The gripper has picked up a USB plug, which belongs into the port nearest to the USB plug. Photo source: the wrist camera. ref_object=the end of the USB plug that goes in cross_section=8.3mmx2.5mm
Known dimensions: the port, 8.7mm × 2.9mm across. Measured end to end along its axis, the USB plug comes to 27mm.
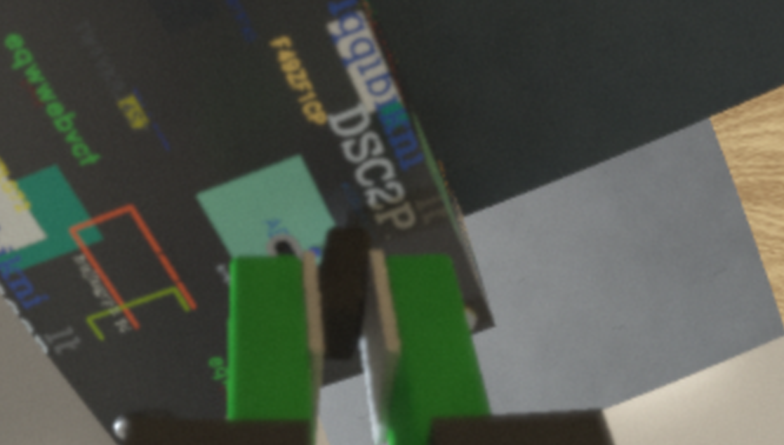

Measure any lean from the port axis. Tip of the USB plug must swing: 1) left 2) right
1

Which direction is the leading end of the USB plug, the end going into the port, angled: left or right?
right

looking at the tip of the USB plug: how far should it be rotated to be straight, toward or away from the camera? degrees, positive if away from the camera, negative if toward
-6°

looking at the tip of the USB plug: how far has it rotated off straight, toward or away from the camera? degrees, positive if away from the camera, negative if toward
+6°

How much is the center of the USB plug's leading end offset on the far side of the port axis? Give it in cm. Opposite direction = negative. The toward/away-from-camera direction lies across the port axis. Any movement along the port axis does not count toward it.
-0.43

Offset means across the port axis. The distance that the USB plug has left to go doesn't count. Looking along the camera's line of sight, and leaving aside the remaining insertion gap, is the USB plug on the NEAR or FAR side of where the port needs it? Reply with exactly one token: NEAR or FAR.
NEAR

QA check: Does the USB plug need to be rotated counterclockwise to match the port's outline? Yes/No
Yes

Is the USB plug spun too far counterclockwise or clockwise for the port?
Clockwise

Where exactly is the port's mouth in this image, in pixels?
(289, 260)

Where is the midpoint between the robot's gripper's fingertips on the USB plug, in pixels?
(338, 299)

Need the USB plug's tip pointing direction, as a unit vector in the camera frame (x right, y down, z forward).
[0.15, -0.38, 0.91]

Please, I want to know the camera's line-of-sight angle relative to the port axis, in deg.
37 deg

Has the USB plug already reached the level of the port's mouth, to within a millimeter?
yes

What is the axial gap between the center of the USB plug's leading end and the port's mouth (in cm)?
0.06 cm

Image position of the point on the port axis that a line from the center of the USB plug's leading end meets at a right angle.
(290, 262)

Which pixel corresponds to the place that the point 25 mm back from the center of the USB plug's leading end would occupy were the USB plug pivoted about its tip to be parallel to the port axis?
(365, 339)

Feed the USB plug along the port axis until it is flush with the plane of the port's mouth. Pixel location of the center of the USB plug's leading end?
(350, 232)
